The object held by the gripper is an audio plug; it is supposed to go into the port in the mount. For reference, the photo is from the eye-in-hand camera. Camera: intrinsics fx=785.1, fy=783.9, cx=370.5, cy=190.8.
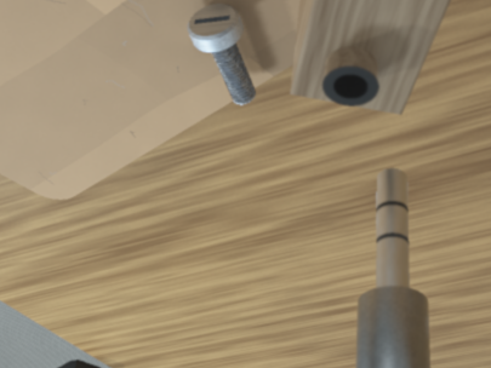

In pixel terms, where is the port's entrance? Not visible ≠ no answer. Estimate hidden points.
[350, 86]

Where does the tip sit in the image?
[392, 174]

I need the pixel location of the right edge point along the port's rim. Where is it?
[368, 86]

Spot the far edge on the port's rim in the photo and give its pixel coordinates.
[350, 98]

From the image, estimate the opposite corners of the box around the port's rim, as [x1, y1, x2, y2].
[333, 74, 368, 98]

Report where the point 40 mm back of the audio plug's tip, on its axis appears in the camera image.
[393, 353]

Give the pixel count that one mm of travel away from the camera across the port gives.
3.7

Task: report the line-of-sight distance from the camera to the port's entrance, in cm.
15.2 cm

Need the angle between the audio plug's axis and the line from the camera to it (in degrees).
53 degrees

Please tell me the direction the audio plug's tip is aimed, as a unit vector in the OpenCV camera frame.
[0.01, -0.81, 0.59]

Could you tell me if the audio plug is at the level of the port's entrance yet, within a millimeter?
No

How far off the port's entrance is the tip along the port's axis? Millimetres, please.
6.1 mm

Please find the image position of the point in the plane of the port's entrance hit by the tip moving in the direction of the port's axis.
[392, 151]

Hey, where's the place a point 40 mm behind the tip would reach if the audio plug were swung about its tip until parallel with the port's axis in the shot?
[392, 352]

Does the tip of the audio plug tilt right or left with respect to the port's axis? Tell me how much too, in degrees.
0 degrees

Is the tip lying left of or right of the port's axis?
Right

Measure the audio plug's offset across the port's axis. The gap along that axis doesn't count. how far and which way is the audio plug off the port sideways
8.6 mm right

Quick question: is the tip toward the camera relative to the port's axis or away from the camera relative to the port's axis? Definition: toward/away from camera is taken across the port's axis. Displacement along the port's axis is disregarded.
Away

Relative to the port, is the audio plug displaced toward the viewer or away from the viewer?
Away from the viewer
